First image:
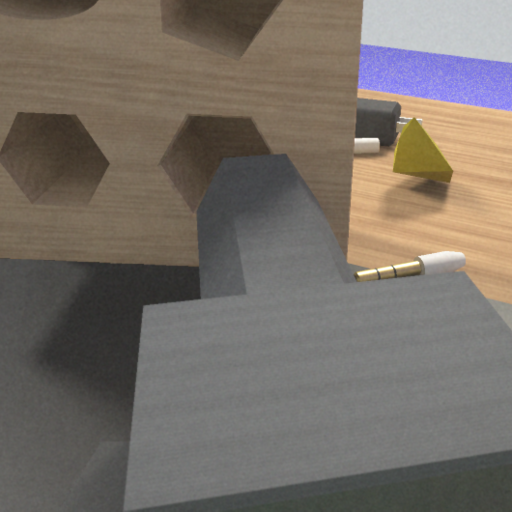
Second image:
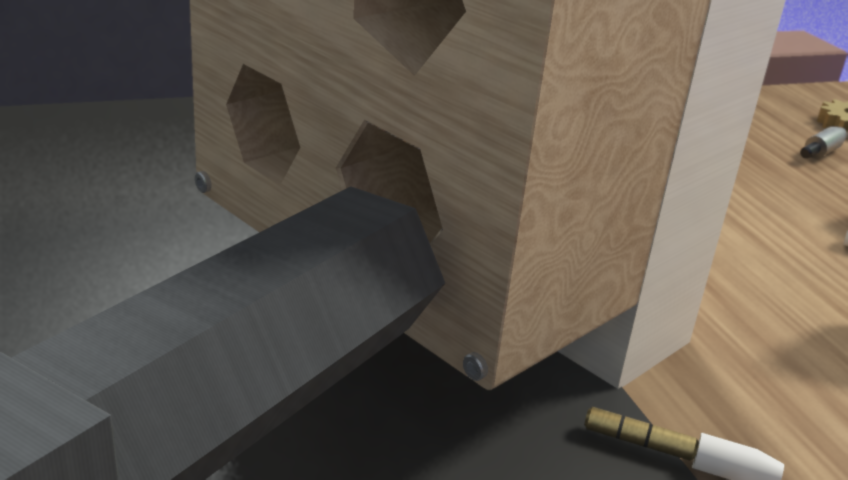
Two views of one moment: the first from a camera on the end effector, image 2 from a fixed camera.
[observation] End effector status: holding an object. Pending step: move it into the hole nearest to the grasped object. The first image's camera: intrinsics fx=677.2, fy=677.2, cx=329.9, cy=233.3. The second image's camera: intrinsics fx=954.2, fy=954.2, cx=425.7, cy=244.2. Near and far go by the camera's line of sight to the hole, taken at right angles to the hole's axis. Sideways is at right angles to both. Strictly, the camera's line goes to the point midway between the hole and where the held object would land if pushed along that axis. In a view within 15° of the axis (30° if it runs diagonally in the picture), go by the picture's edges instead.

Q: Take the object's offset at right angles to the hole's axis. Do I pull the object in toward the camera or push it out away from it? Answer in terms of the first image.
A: Pull it in toward the camera, 2 mm.
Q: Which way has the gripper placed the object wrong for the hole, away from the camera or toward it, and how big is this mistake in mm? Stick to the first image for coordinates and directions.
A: Away from the camera, 2 mm.
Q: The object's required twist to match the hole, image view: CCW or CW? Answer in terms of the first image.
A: CW
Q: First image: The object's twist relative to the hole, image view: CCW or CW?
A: CCW
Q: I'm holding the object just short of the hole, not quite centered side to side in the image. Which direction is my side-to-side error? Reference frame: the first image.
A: Rightward.
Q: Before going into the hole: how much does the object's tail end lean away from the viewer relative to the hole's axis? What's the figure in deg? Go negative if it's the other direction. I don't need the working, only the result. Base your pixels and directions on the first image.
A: -5
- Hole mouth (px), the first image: (220,168)
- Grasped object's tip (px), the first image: (258,206)
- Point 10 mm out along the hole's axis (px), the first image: (215,180)
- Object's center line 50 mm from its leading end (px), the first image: (279,287)
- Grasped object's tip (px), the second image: (380,258)
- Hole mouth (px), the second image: (386,197)
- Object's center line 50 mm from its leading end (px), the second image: (226,353)
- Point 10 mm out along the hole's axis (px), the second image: (355,208)
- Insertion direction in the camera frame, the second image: [0.72, -0.30, 0.63]
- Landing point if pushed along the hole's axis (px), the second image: (420,241)
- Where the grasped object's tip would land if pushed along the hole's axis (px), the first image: (262,189)
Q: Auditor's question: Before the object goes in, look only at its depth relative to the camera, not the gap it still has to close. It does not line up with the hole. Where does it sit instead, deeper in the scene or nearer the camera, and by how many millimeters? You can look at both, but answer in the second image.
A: Nearer the camera, 6 mm
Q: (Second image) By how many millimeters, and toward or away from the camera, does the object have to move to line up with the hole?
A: 6 mm away from the camera.
